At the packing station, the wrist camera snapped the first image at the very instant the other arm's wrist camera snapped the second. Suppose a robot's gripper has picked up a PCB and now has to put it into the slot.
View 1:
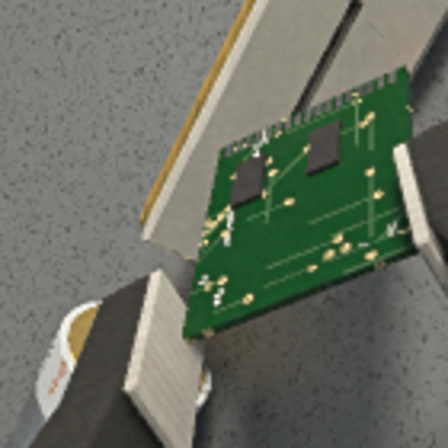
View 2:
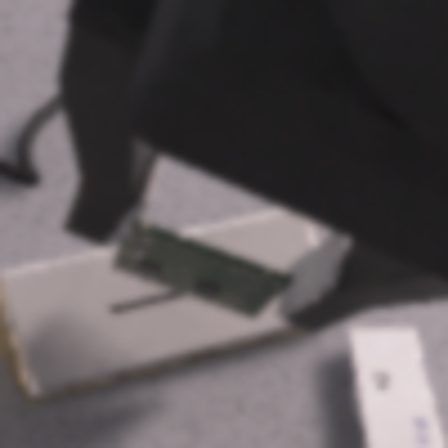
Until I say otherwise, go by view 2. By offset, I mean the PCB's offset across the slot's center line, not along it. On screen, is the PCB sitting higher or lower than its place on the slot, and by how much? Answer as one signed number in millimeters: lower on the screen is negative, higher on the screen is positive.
-1.2 mm
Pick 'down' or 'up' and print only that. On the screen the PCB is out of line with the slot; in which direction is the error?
down
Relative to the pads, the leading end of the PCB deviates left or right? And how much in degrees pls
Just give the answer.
Right, 9 degrees
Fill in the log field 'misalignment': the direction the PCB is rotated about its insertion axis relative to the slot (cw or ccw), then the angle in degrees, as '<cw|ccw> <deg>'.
cw 35
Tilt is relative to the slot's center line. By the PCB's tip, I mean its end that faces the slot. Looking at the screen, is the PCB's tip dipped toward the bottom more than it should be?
No
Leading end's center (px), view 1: (312, 110)
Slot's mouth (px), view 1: (311, 89)
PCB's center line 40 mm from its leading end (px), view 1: (299, 261)
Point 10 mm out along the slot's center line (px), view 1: (310, 112)
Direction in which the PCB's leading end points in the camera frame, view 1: [0.07, -0.47, 0.88]
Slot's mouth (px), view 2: (181, 293)
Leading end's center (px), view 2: (184, 291)
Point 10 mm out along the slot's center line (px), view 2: (191, 283)
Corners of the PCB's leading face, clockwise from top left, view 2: (112, 263), (255, 313), (253, 319), (110, 269)
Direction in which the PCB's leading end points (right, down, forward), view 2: [-0.22, 0.06, 0.97]
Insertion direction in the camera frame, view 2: [-0.34, 0.12, 0.93]
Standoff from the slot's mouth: 0.59 cm
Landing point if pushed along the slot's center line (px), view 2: (178, 297)
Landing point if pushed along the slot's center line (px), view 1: (312, 97)
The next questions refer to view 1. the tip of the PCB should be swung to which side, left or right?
left
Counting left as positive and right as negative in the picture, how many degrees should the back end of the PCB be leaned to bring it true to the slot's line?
-2°
